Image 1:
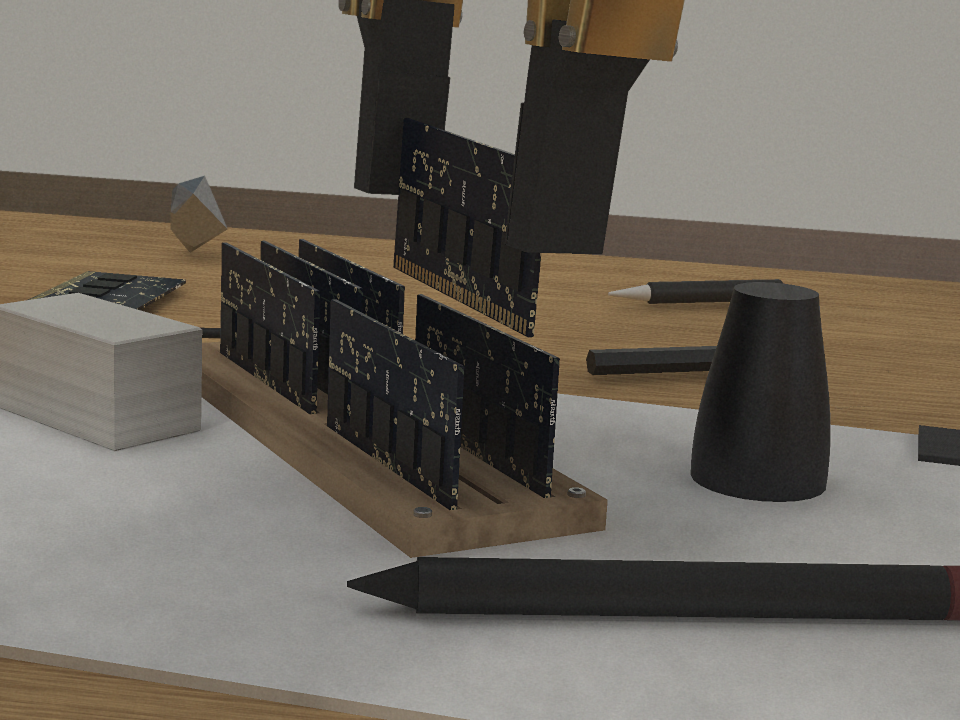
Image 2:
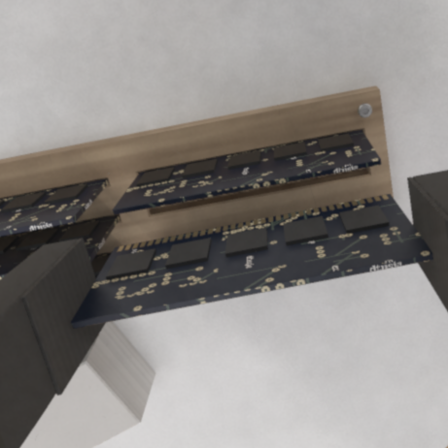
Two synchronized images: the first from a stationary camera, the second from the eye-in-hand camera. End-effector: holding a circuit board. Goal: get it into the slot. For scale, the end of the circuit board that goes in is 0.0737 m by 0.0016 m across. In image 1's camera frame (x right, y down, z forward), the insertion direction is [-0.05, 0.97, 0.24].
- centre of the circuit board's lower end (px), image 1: (458, 300)
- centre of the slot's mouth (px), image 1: (432, 457)
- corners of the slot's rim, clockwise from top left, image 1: (370, 420), (377, 419), (504, 500), (496, 501)
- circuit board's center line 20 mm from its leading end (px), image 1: (464, 222)
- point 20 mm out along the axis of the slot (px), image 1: (436, 383)
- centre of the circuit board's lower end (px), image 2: (252, 223)
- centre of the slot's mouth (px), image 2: (257, 192)
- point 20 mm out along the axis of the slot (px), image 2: (256, 212)
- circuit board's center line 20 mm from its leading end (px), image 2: (251, 252)
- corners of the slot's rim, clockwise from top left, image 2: (151, 209), (365, 168), (366, 175), (153, 215)
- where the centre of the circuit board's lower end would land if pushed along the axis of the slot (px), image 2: (256, 177)
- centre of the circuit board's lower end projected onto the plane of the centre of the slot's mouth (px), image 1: (450, 456)
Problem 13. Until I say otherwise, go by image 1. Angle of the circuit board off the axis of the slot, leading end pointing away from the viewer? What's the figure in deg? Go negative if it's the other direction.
1
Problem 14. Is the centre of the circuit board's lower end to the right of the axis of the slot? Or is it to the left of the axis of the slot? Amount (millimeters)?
4.6 mm right
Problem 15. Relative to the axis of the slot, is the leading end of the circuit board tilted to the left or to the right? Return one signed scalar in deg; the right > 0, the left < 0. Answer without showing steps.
-2
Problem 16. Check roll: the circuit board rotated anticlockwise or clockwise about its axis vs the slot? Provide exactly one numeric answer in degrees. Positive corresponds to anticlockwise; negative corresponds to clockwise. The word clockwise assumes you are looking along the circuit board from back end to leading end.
0
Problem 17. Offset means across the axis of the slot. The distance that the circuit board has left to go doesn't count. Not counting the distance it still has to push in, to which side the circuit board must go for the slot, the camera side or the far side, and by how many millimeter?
To the camera side, 2.0 mm.
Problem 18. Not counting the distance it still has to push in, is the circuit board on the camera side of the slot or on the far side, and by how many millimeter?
On the far side, 2.0 mm.
